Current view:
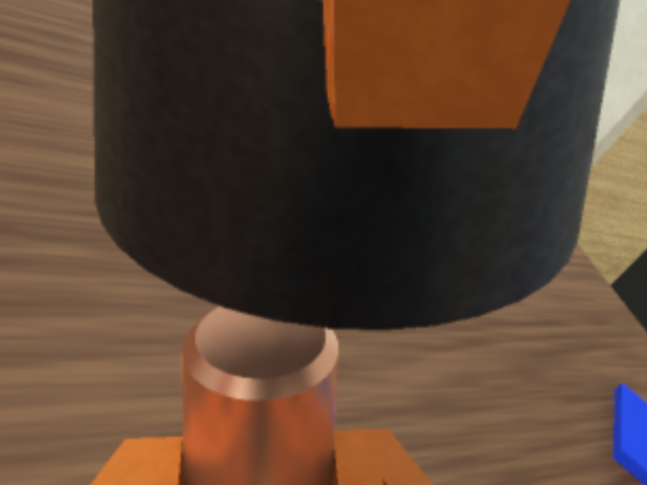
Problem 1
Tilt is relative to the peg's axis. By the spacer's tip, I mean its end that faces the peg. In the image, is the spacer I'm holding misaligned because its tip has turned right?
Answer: No
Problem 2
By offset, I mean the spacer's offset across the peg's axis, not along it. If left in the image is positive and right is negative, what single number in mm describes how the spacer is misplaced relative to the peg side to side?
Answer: -5.5 mm
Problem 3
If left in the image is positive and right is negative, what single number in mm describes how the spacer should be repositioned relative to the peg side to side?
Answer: +5.5 mm
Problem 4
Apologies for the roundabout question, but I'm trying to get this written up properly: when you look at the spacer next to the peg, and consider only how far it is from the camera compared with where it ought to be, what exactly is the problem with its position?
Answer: It's too far from the camera
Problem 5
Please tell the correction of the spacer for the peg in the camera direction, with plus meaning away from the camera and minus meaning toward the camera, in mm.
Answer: -2.0 mm
